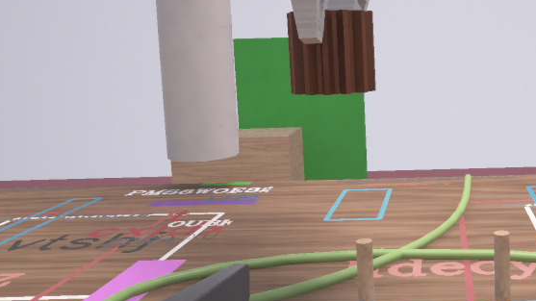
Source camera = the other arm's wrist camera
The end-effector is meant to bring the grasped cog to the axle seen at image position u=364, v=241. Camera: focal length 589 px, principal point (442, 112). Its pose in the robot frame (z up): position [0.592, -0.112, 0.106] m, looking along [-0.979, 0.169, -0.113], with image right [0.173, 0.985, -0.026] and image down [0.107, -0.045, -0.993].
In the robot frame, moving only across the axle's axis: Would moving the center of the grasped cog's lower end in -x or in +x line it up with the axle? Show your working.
Move right ≈ 6.8 mm, along [0.01, 1.00, 0.00]
Move away from the camera ≈ 16.2 mm, along [-1.00, 0.01, 0.00]
x: 6.8 × 0.01 + 16.2 × -1.0 = -16.1 mm
So: -x
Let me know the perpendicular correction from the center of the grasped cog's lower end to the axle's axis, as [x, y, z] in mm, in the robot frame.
[-16.1, 6.9, 0.0]
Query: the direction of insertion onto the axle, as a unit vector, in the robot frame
[0.00, 0.00, -1.00]
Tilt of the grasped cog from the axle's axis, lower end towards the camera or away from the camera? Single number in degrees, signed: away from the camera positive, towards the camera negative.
0
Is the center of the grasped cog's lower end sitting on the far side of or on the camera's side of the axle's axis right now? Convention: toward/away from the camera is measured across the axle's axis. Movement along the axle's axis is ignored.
camera's side
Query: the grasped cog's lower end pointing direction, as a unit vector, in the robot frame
[0.00, 0.00, -1.00]
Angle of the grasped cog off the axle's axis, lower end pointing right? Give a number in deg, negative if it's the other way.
0
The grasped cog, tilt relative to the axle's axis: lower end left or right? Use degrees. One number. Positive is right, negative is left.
0
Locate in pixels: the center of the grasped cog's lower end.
(334, 91)
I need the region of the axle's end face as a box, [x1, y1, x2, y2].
[355, 238, 372, 243]
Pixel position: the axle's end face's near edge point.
(364, 243)
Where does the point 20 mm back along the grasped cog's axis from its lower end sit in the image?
(330, 19)
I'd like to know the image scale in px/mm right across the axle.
3.2
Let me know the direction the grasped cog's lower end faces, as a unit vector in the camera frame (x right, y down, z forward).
[0.03, 0.99, 0.11]
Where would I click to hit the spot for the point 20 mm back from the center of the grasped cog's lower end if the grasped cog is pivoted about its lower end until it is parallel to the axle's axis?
(330, 19)
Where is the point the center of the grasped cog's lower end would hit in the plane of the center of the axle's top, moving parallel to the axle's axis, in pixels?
(342, 260)
